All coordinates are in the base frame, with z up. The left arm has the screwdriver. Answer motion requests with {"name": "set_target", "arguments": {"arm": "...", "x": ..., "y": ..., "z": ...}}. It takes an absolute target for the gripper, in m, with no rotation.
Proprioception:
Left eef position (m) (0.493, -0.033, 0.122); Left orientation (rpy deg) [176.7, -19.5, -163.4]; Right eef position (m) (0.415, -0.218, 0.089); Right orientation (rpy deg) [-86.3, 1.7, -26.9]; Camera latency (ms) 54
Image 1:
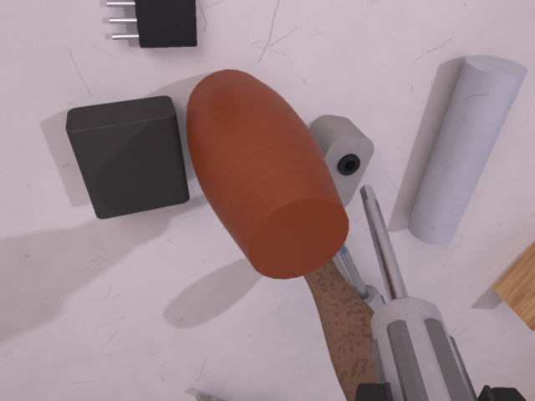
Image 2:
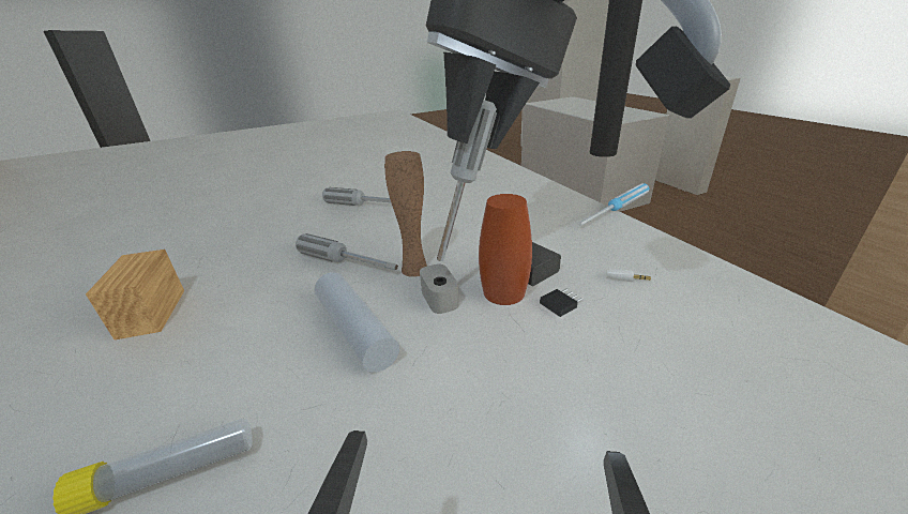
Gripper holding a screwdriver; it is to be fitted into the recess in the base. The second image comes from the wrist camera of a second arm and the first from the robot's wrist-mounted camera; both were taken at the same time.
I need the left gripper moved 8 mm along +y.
{"name": "set_target", "arguments": {"arm": "left", "x": 0.493, "y": -0.025, "z": 0.122}}
